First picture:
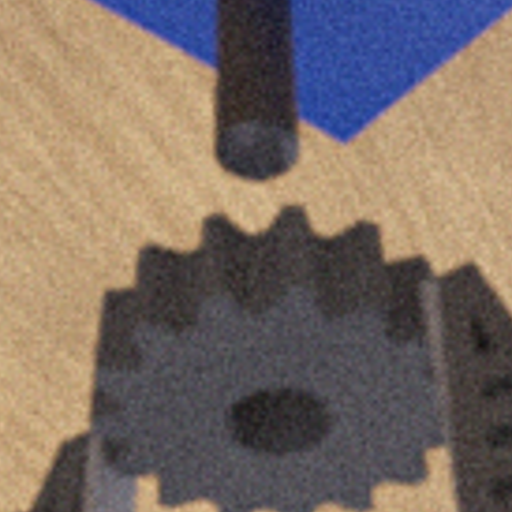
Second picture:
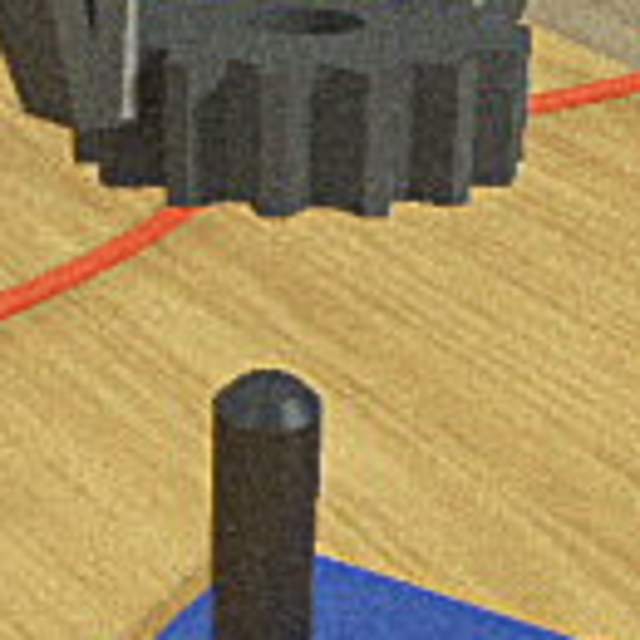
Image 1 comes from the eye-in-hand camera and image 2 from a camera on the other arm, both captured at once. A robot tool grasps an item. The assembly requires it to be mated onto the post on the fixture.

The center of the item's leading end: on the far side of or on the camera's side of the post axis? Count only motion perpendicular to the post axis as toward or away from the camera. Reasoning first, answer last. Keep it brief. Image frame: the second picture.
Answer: The second picture: leading end at [299, 153], post at [268, 385]
The first picture: leading end at [275, 339], post at [257, 163]
Let g be the gap along the axis, d the offset away from the second picture's camera, and s the offset to the right in the second picture
s ≈ 2.1 mm
In the second picture it looks 22.3 mm out along the axis: 0.88 g + 0.48 d = 22.3
In the first picture it looks 21.0 mm out along the axis: 0.72 g - 0.67 d + 0.15 s = 21.0
Solving: g = 26.6 mm, d = -2.3 mm
Final answer: camera's side
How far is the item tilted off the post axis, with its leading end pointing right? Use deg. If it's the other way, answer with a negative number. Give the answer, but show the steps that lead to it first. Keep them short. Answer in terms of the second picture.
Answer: Leading end at [299, 153]
10 mm back along its center line: [301, 49]
If it were straight, that would be at [303, 53]
The difference has a component of 2.3 px left
At about 10.71 px/mm, that's 2.3 / 10.71 = 0.2 mm
Its rear end leans asin(0.2 / 10) = 1° that way, so its leading end points right
Final answer: +1
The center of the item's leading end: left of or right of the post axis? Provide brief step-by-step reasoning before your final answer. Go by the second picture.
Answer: Leading end at [299, 153], post at [268, 385]
Gap along the axis ≈ 26.6 mm
Pushed straight on, it lands at [288, 396]
Its miss has a component of 20.4 px right
Scale that way ≈ 9.7 px/mm
Offset = 20.4 / 9.7 = 2.1 mm
Final answer: right
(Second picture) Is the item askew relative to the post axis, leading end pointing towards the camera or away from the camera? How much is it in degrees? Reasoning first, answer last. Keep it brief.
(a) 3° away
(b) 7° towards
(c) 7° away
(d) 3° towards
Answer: If it were straight, the item would be seen about 68° from end-on
It's seen about 75° from end-on
Its rear end leans 75 - 68 = 7° away from the camera, so its leading end points towards the camera
Final answer: b
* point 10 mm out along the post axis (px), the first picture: [258, 221]
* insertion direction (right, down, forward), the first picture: [-0.02, -0.81, 0.59]
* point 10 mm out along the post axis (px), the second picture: [271, 299]
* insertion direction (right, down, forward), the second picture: [-0.06, 0.85, 0.53]
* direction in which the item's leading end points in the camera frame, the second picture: [-0.04, 0.91, 0.42]
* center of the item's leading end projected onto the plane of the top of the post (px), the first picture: [270, 175]
